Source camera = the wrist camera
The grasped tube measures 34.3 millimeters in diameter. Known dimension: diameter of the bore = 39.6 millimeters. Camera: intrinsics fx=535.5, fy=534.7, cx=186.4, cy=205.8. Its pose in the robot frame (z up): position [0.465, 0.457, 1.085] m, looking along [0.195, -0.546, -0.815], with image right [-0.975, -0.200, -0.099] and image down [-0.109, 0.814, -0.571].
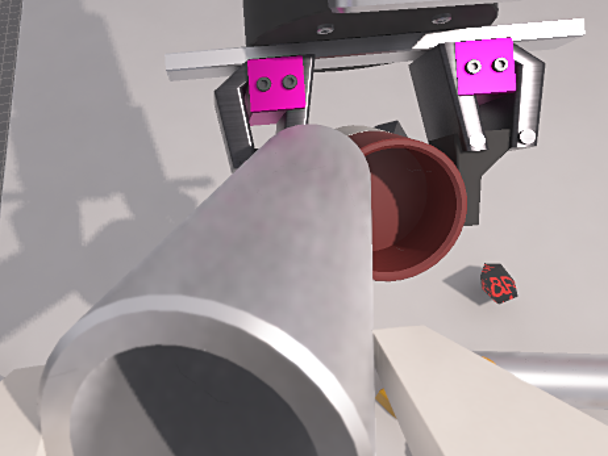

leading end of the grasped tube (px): x=308, y=183
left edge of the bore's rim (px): x=328, y=212
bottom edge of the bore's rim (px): x=387, y=273
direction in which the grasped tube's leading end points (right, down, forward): [0.31, -0.28, 0.91]
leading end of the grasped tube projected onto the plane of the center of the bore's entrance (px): x=304, y=179
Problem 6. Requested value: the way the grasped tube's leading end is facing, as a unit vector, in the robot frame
[-0.09, -0.78, -0.62]
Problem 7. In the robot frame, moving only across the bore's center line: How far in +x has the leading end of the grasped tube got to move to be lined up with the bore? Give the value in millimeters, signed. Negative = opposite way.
-27.5
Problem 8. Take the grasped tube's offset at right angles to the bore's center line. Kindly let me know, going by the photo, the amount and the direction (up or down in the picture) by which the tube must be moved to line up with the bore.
Down, 10.3 mm
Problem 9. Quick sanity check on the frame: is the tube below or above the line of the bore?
Above
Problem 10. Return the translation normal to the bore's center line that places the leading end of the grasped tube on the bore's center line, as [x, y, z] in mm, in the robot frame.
[-27.5, 1.3, -10.5]
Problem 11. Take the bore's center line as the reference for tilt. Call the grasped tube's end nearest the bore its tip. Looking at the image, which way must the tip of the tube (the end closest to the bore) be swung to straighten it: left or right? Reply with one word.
left
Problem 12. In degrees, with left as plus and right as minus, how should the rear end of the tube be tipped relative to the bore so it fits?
-18°
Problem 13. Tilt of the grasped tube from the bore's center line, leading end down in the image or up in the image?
up
